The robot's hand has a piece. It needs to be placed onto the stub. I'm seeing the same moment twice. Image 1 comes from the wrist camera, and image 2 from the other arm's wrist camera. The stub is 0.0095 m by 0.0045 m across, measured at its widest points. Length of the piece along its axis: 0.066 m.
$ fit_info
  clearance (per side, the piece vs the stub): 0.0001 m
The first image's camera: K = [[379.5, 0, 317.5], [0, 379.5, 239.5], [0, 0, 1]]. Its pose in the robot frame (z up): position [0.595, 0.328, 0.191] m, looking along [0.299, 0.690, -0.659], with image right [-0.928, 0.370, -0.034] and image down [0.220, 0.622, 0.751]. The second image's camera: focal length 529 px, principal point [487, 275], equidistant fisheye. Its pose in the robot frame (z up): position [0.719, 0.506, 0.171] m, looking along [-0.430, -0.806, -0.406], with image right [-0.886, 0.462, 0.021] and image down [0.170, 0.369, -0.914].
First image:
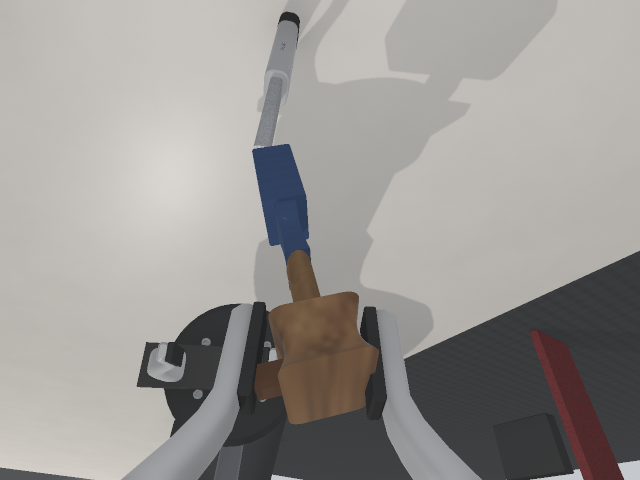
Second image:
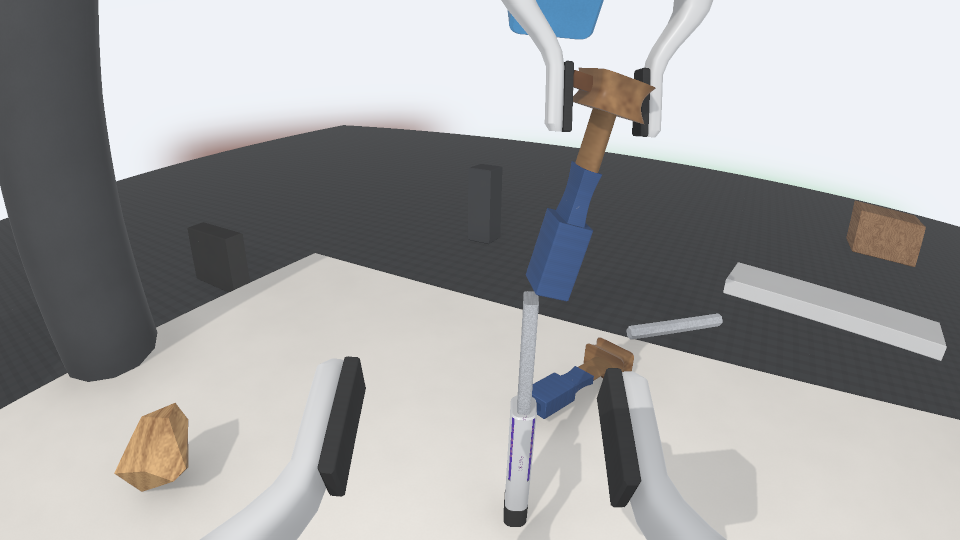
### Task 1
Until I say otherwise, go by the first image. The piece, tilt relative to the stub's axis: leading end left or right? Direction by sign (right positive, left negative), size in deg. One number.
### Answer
-14
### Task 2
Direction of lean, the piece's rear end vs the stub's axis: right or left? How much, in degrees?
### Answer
Right, 14°
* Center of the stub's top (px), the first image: [260, 159]
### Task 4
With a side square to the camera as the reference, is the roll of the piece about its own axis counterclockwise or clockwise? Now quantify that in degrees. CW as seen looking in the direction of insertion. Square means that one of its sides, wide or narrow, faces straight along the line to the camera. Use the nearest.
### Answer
Clockwise, 5°
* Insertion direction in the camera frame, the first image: [0.03, -0.75, 0.66]
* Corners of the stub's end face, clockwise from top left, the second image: [523, 291], [537, 291], [539, 305], [524, 304]
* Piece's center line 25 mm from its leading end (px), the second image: [572, 210]
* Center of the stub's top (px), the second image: [531, 298]
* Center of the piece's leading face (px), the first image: [273, 168]
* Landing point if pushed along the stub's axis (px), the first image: [275, 161]
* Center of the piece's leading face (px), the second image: [546, 288]
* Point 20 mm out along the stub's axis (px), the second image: [534, 236]
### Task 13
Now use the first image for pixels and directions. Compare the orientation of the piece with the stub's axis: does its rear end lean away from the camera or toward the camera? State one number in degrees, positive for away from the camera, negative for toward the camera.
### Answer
-6
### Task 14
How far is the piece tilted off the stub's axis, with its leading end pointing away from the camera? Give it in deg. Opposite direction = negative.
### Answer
6
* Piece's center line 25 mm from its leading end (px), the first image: [288, 228]
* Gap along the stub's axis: 3.5 mm
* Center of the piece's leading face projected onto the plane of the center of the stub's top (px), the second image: [545, 298]
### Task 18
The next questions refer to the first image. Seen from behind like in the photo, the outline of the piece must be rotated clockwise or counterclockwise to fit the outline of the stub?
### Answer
clockwise
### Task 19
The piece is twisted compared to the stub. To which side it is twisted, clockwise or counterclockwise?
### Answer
Counterclockwise
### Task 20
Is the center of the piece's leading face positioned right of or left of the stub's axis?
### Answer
Right
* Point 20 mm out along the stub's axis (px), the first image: [250, 206]
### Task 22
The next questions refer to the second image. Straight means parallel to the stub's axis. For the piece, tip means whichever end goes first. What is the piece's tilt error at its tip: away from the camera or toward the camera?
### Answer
The tip is off by 5° toward the camera.
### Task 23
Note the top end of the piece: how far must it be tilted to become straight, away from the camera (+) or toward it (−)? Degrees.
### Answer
-5°
